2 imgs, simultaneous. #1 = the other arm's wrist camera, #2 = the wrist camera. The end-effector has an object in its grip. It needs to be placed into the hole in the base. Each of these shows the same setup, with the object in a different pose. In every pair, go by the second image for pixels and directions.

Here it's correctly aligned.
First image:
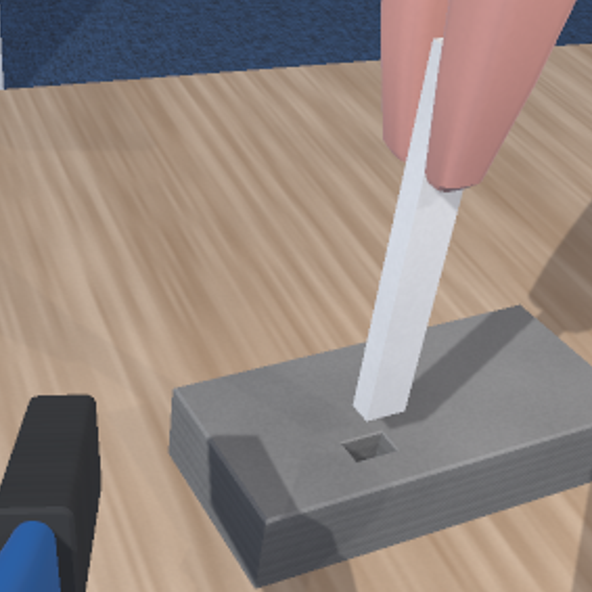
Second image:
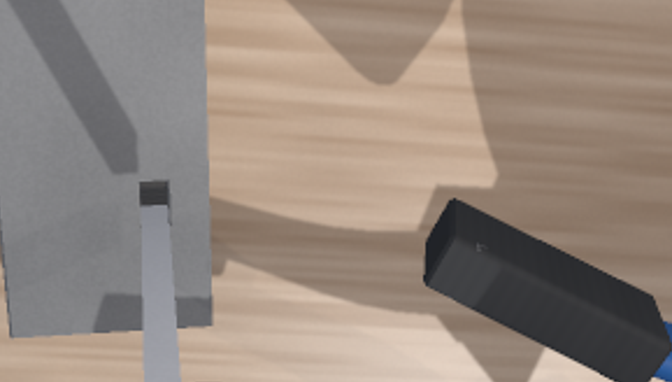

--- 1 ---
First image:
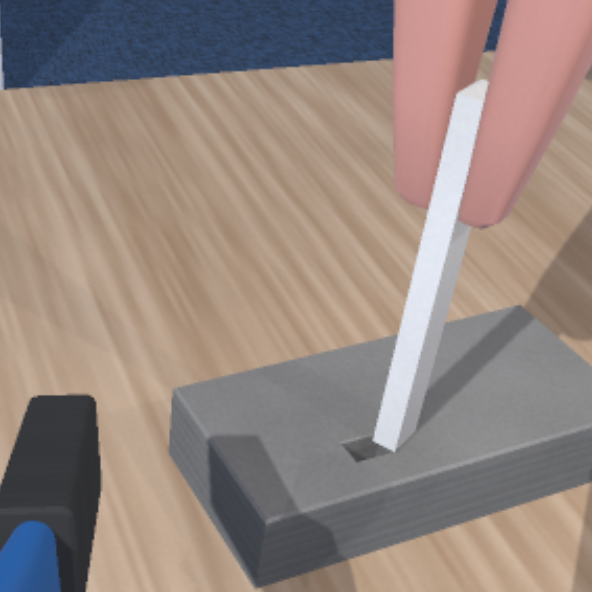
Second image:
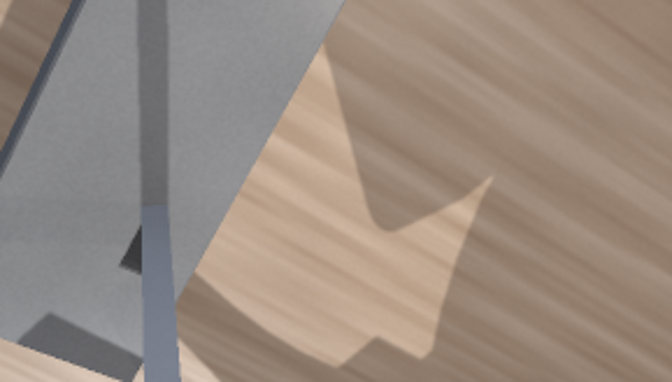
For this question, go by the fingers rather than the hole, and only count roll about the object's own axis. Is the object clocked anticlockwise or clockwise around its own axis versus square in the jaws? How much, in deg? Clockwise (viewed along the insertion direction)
0°
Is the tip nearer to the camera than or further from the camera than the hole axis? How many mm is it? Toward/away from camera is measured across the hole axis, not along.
Nearer, 4.6 mm
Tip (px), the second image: [155, 226]

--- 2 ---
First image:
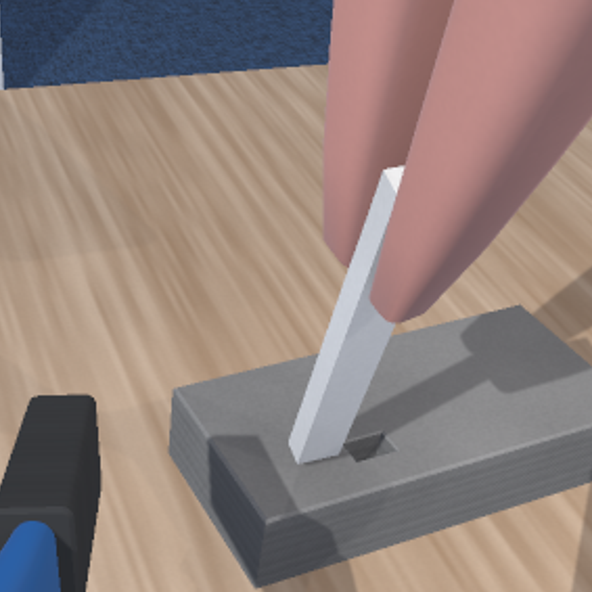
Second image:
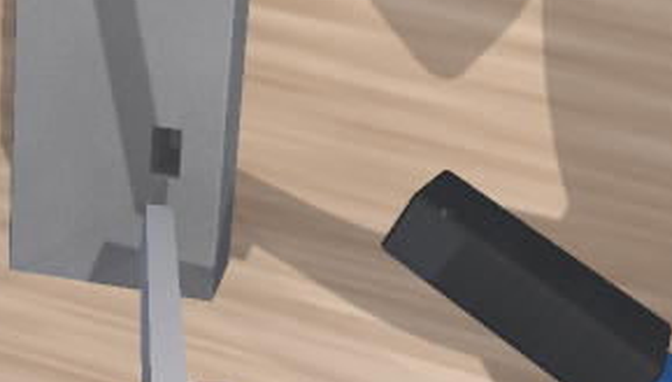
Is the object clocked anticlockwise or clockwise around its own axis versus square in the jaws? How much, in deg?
Clockwise, 10°
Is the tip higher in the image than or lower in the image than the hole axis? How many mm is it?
Lower, 11.5 mm
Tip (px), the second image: [156, 226]
